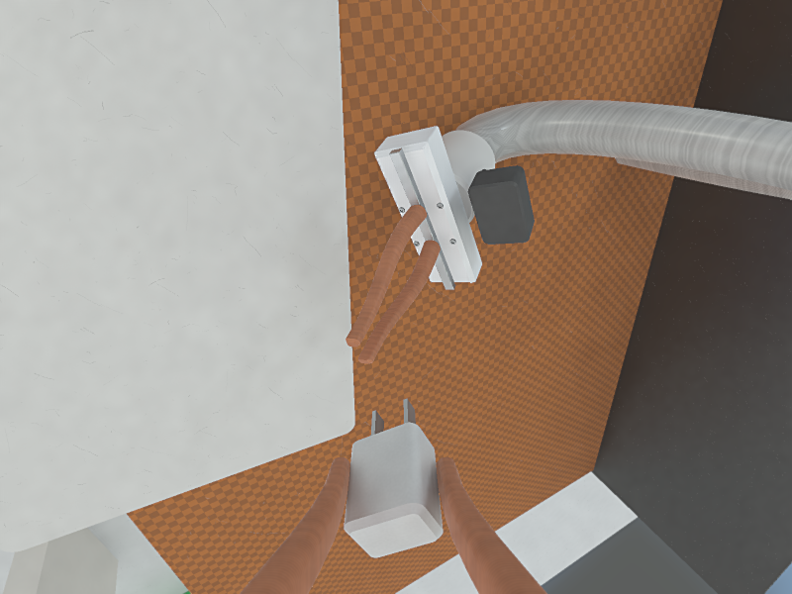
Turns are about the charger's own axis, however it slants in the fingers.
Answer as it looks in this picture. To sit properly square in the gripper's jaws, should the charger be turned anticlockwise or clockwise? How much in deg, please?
27 deg clockwise
